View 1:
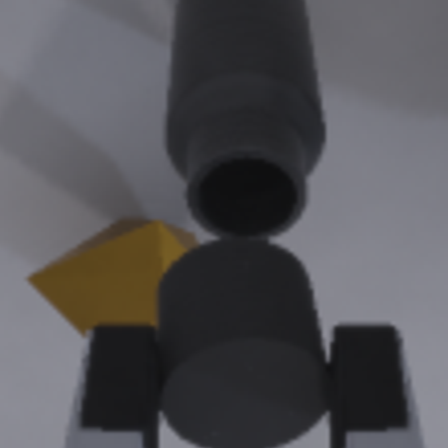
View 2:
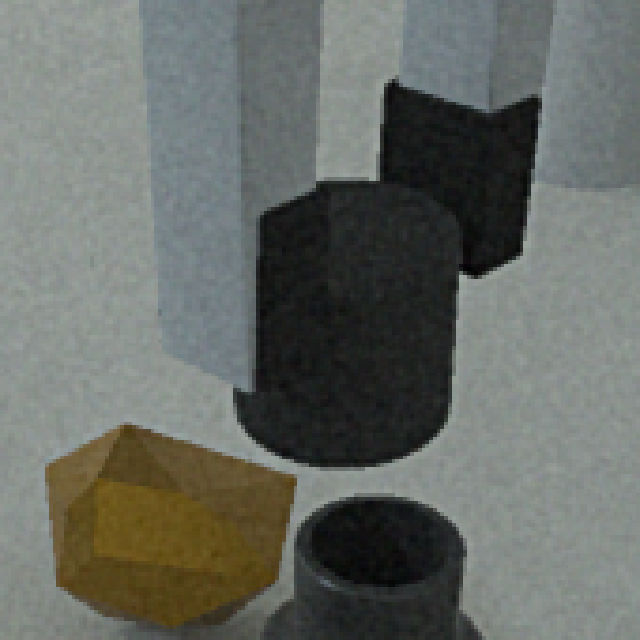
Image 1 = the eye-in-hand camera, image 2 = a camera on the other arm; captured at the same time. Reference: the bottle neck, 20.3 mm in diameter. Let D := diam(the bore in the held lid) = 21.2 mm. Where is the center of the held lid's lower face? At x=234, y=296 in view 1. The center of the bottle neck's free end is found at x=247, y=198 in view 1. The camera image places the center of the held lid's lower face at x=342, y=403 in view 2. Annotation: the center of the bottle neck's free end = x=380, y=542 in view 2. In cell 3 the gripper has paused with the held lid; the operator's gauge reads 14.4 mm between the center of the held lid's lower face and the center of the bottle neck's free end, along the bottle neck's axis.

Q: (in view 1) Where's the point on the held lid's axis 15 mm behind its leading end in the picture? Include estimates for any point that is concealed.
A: x=242, y=364
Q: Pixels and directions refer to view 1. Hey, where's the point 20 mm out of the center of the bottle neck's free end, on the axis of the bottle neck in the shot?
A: x=249, y=280
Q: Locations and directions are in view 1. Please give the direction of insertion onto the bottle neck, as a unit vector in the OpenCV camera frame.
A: [-0.02, -0.74, 0.67]
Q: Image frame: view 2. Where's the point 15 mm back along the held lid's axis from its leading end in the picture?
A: x=342, y=293
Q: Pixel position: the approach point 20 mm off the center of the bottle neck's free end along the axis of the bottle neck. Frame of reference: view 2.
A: x=390, y=398
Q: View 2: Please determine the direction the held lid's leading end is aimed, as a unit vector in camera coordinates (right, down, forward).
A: [0.04, 0.76, 0.65]
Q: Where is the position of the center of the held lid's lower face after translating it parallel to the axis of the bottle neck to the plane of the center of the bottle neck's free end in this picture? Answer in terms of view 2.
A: x=337, y=503
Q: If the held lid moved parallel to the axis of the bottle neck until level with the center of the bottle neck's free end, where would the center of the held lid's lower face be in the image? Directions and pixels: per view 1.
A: x=233, y=238
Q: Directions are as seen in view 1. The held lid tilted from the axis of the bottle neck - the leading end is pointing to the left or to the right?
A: left
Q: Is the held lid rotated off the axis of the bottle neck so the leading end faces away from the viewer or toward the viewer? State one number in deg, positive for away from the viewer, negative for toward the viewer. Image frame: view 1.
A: 1.0
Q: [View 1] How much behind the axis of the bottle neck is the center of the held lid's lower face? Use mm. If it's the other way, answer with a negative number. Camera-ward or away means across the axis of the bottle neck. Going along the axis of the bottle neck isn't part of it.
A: 8.7
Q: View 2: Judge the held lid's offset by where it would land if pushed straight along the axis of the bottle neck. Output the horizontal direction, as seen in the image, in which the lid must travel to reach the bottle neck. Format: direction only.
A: right
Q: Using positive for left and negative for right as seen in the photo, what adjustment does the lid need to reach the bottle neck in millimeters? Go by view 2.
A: -5.4 mm
